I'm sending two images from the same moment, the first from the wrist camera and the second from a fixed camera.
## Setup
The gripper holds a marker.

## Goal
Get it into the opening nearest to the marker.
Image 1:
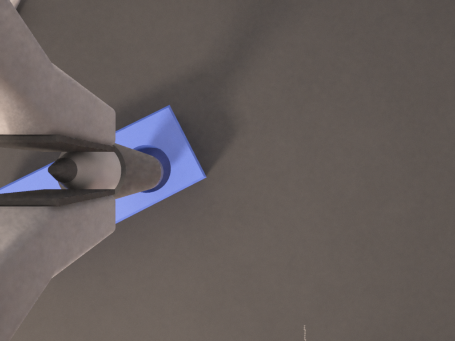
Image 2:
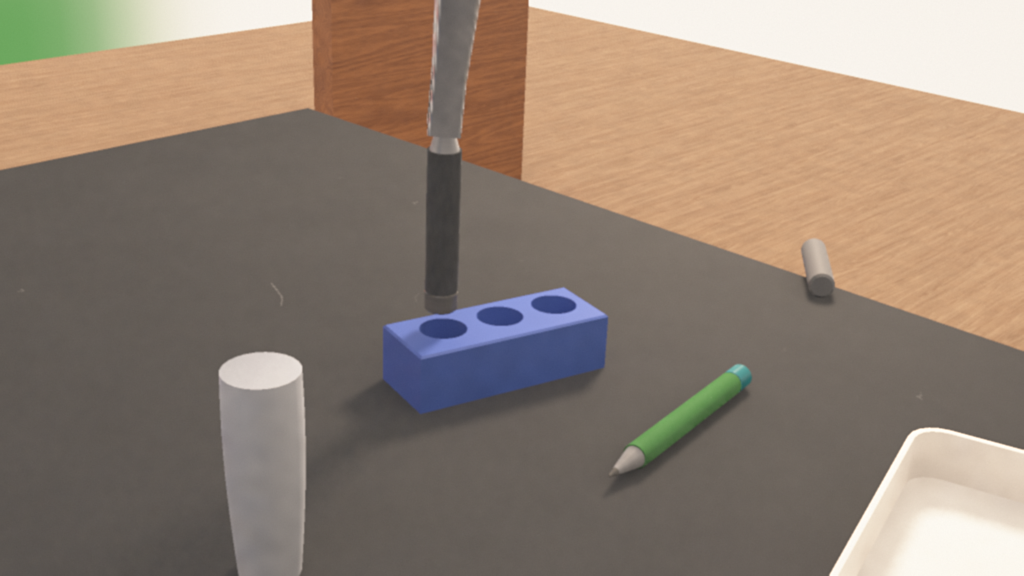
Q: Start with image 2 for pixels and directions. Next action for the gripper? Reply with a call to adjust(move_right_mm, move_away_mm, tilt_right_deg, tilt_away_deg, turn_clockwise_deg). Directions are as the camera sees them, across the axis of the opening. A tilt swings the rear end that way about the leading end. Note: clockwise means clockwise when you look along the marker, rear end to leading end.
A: adjust(1.4, -1.6, 0, 0, 0)
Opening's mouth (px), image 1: [146, 168]
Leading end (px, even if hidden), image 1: [146, 172]
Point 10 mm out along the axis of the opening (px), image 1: [143, 168]
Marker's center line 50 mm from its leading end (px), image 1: [122, 171]
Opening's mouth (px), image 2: [443, 328]
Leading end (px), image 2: [440, 308]
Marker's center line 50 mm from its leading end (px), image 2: [443, 214]
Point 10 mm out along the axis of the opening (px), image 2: [443, 310]
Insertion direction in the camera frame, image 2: [-0.04, 0.92, 0.39]
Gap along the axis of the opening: 10.1 mm
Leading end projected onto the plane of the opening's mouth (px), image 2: [440, 327]
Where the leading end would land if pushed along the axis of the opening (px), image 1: [149, 172]
